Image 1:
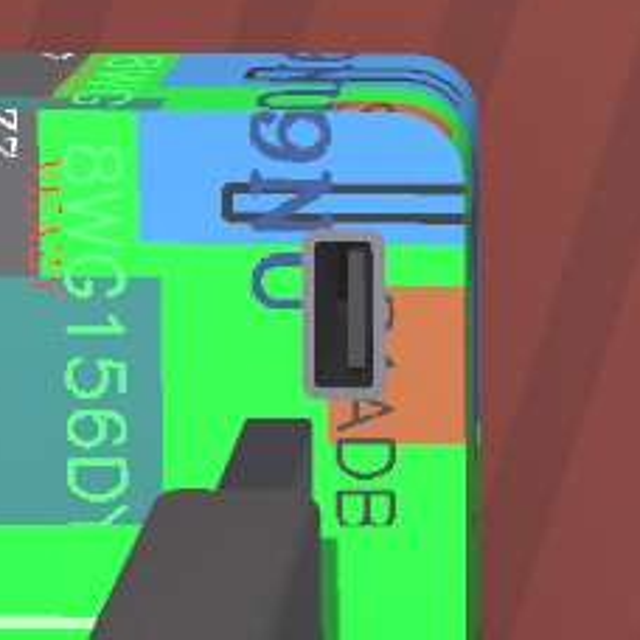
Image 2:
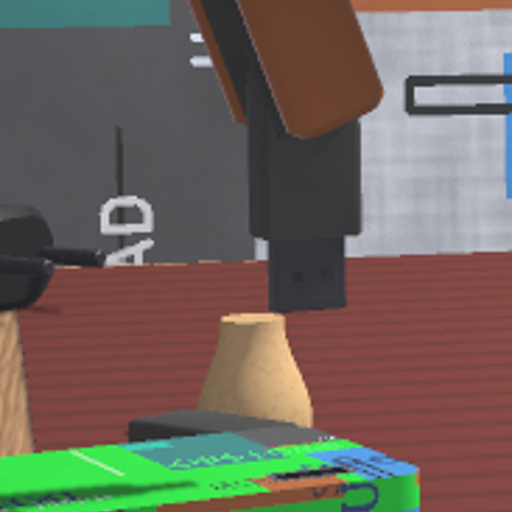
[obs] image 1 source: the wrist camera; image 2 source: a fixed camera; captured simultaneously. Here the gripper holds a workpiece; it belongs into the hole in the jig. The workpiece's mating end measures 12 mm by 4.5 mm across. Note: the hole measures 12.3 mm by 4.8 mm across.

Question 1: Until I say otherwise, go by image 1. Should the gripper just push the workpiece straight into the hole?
Yes. It's lined up and straight, so guide it straight in.
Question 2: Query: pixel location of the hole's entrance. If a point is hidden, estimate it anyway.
(343, 314)
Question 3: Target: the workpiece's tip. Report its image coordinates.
(279, 504)
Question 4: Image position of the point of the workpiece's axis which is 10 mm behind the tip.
(246, 599)
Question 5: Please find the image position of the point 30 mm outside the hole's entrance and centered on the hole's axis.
(271, 530)
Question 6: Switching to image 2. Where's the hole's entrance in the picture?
(311, 473)
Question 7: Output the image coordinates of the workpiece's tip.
(307, 309)
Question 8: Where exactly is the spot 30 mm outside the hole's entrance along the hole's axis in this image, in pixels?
(307, 291)
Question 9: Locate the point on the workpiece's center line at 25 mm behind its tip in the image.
(304, 156)
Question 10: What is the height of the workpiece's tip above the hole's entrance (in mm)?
27 mm
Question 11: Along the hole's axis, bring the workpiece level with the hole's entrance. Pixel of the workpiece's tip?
(311, 473)
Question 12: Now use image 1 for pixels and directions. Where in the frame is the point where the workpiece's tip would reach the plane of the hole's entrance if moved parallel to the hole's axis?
(343, 314)
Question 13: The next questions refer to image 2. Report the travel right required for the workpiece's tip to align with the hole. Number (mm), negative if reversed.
0
